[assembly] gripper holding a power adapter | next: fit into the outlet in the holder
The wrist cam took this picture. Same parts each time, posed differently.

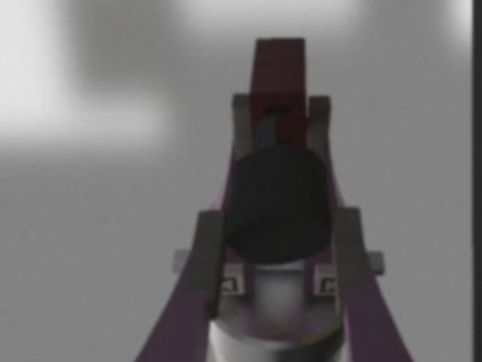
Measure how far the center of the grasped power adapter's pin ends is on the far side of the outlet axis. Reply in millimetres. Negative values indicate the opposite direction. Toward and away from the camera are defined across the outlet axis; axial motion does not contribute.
-3
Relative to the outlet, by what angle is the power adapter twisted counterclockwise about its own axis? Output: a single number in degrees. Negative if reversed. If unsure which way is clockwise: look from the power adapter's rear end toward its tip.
27.4
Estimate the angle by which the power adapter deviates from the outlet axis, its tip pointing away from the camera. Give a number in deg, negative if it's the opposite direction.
-10.2
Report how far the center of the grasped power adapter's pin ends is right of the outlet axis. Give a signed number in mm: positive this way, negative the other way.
0

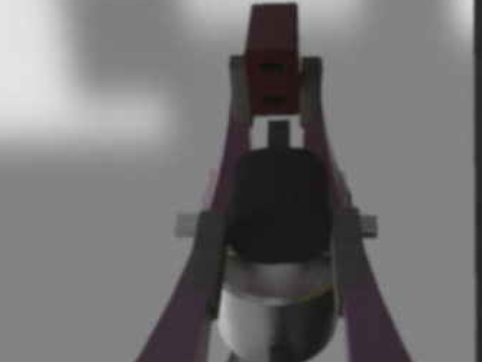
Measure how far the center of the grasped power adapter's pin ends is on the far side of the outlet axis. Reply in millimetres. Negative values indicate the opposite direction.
3
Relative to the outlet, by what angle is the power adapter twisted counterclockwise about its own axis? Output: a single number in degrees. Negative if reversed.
-0.5
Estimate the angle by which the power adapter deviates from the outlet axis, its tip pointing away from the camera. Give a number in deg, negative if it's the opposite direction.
-5.9
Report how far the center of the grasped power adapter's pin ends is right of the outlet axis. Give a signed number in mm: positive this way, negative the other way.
3

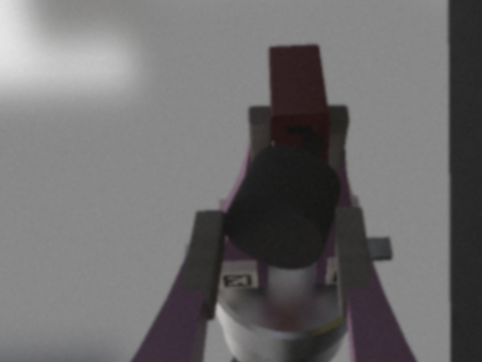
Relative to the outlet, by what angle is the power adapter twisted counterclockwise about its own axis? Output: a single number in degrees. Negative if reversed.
-23.6
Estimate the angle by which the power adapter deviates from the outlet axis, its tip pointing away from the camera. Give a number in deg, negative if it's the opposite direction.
9.0
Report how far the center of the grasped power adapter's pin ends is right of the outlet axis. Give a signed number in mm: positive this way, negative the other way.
2

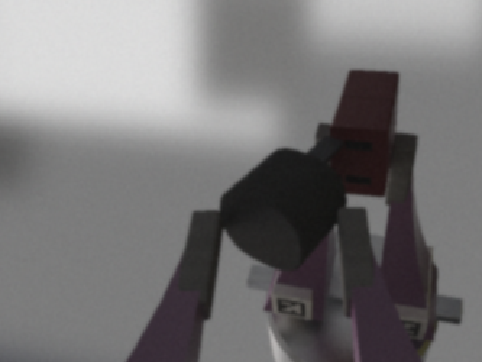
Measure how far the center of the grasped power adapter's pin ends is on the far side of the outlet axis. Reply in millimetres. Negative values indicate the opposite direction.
-1
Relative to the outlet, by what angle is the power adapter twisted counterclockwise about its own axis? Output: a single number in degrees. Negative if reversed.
-1.8
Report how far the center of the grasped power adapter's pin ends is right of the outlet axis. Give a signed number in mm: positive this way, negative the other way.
-7
